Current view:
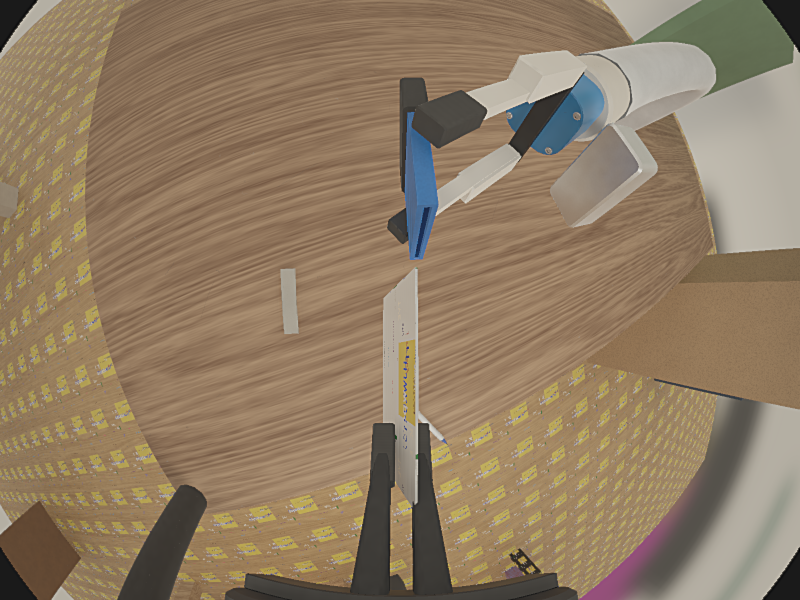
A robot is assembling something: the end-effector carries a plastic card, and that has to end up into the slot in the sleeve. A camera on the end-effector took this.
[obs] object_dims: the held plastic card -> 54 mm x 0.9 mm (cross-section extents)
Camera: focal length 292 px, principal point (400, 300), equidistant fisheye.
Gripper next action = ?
Swing the plastic card's back end 3.5° right and 4.5° farther from the camera, pivoting on its tip. Roll it 14.6° counterclockwise, as seen from its back end. Shift the plastic card 10.8 mm right and 19.9 mm closer to the camera. Then guide it straight in.

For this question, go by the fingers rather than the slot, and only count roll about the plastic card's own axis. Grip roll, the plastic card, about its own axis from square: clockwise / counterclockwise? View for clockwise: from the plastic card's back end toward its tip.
Clockwise
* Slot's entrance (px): (420, 239)
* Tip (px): (396, 285)
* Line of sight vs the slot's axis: 71.3°
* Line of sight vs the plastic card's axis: 75.8°

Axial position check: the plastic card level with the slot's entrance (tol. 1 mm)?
No
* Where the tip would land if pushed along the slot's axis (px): (394, 255)
